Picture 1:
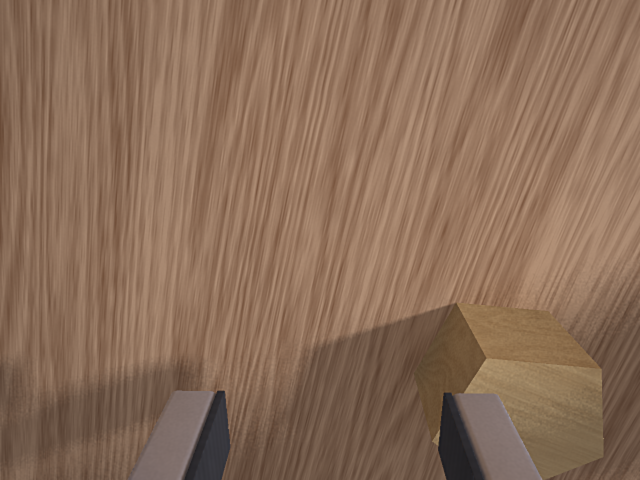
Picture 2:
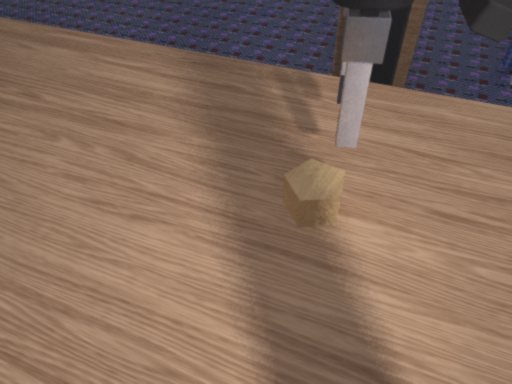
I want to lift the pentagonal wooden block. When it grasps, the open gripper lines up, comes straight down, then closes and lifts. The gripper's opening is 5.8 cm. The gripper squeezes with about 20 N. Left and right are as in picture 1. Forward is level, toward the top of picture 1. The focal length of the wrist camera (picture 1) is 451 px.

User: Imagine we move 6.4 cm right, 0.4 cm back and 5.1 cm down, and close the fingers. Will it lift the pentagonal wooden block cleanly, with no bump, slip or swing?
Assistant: Yes.

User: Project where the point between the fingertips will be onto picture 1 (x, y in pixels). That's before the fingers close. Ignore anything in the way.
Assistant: (503, 334)

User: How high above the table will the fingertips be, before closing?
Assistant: 1.1 cm
